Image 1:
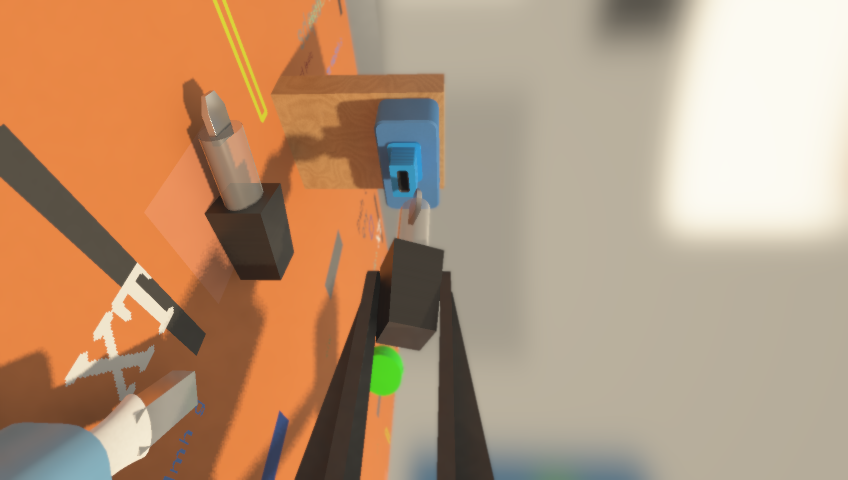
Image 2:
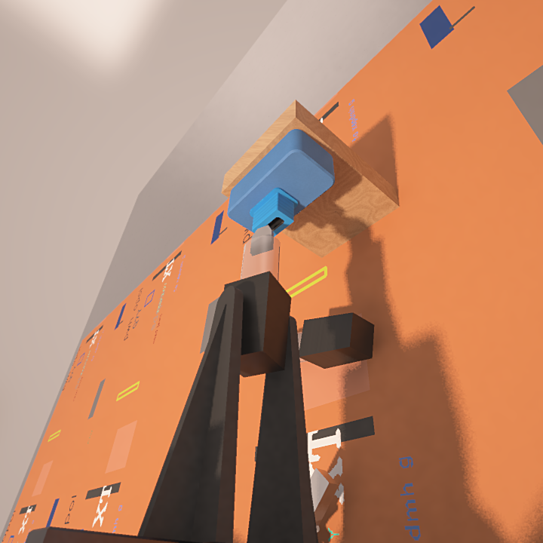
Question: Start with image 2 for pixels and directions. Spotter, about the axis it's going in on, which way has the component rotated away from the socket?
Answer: Clockwise
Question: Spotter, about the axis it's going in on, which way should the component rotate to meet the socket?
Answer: Counterclockwise
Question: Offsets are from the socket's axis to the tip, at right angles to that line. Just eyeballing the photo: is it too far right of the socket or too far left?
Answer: It's too far left.
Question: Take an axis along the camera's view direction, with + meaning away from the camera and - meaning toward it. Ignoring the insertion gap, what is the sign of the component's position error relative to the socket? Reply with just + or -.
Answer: -
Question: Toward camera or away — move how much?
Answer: 4 mm away from the camera.
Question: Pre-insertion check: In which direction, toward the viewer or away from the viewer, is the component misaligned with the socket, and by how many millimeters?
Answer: Toward the viewer, 4 mm
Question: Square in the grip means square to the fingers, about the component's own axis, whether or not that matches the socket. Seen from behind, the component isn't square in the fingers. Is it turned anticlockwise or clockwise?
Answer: clockwise
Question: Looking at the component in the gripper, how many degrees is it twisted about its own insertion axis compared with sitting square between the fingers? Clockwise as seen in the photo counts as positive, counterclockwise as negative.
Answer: 22°
